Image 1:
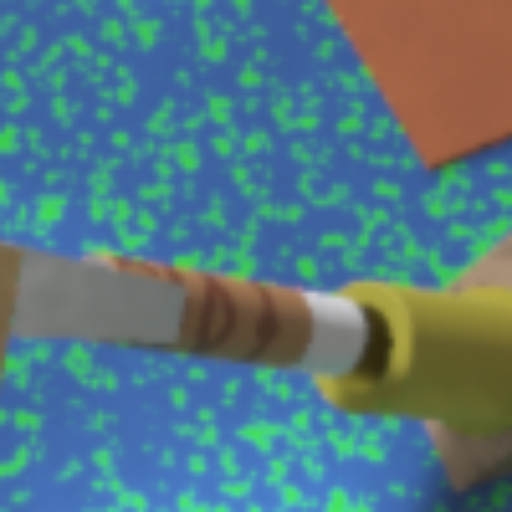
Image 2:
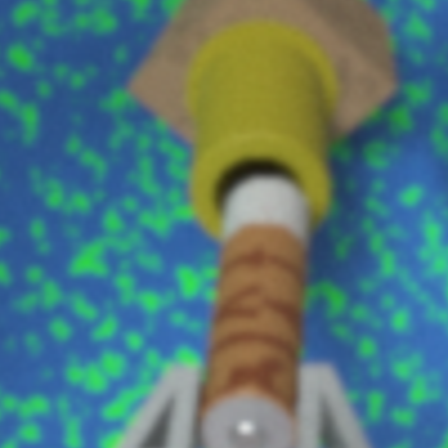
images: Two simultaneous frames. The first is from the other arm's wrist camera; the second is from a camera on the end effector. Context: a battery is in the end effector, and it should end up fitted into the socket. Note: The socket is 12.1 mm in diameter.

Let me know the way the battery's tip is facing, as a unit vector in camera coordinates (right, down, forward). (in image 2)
[0.00, -0.49, 0.87]
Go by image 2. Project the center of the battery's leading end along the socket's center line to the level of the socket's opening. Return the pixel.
(268, 188)
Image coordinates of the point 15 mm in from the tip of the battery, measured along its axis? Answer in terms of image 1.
(260, 324)
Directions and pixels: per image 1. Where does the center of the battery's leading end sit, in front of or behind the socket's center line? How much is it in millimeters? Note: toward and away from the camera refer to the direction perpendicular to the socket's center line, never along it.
1.3 mm in front
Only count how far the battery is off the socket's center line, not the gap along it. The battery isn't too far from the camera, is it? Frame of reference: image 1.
No, it isn't.
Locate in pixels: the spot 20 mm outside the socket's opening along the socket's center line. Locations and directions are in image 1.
(260, 337)
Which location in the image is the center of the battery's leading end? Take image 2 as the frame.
(267, 213)
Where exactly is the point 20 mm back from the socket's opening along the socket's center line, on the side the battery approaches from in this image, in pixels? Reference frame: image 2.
(257, 284)
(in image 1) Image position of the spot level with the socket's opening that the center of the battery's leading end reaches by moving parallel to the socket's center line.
(366, 341)
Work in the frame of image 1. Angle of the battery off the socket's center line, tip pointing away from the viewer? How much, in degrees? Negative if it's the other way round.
-2
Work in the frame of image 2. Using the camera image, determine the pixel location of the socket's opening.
(259, 195)
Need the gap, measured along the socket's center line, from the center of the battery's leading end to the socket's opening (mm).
6.1
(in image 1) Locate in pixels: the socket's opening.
(358, 348)
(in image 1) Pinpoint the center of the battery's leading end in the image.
(338, 337)
